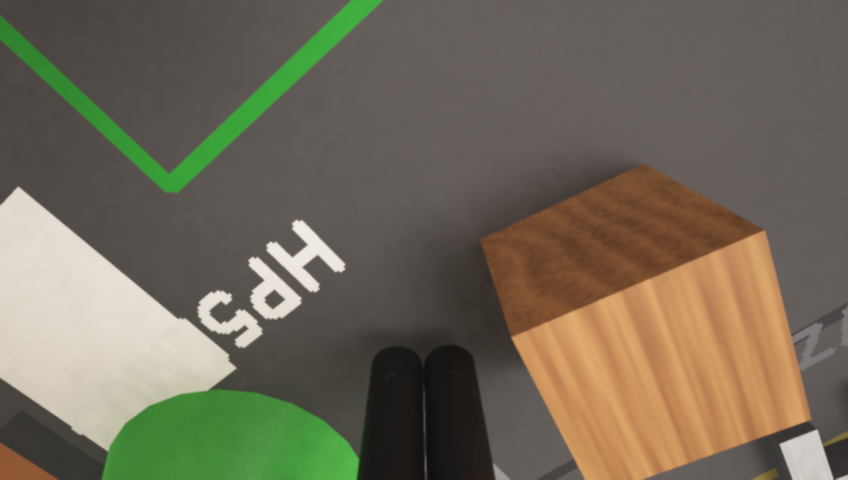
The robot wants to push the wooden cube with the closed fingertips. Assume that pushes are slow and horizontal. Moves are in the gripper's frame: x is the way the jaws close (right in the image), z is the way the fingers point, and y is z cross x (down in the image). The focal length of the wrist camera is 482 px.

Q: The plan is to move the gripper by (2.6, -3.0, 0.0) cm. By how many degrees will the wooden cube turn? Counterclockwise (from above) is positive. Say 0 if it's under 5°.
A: -32

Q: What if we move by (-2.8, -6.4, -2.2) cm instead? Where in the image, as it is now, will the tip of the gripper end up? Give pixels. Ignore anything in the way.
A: (171, 53)

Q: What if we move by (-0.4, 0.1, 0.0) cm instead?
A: (406, 382)
